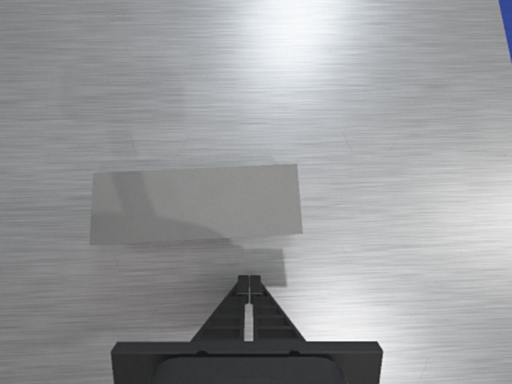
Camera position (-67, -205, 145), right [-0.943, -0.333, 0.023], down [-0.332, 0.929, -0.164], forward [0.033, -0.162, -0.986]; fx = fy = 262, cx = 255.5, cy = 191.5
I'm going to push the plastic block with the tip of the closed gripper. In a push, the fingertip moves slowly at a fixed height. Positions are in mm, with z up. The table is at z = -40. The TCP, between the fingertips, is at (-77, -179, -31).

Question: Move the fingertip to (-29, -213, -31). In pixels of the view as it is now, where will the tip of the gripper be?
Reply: (199, 204)

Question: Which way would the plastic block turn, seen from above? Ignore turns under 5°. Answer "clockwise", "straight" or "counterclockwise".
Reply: straight

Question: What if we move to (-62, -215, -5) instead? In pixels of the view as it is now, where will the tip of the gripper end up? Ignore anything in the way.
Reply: (247, 216)

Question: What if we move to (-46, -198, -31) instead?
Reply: (214, 235)

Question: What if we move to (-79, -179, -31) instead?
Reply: (253, 281)

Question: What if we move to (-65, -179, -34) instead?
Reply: (233, 273)
